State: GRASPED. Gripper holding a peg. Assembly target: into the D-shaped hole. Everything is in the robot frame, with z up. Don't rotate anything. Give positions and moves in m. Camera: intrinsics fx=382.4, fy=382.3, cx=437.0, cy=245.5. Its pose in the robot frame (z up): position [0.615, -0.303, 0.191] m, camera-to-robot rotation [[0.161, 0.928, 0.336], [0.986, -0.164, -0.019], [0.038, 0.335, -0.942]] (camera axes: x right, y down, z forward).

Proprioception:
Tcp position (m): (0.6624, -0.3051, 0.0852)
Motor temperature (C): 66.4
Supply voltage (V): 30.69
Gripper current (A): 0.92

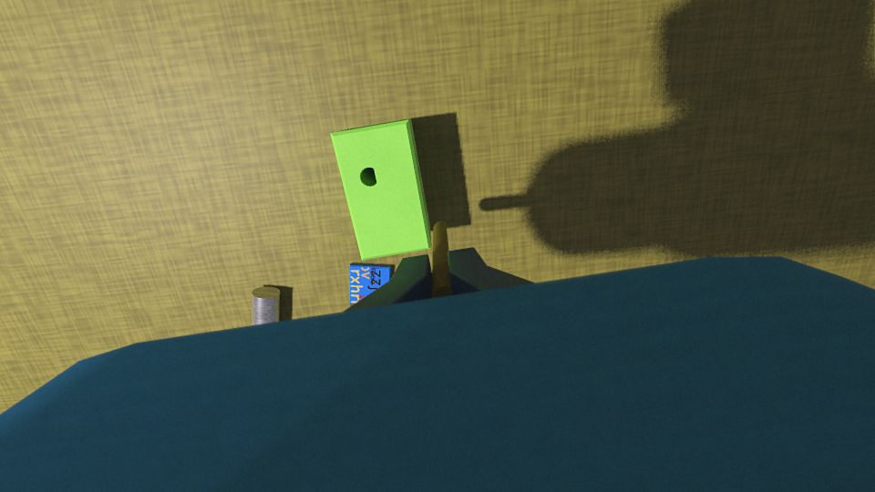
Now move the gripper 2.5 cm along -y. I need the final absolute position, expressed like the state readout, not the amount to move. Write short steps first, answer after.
Now at (0.6624, -0.3051, 0.0852)
Move by (0.0000, -0.0250, 0.0000)
x: 0.6624 + 0.0000 = 0.6624
y: -0.3051 - 0.0250 = -0.3301
z: 0.0852 + 0.0000 = 0.0852
=> (0.6624, -0.3301, 0.0852)
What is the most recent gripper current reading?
0.92 A
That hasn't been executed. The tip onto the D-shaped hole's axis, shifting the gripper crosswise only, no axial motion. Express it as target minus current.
(-0.0261, -0.0253, 0.0000)
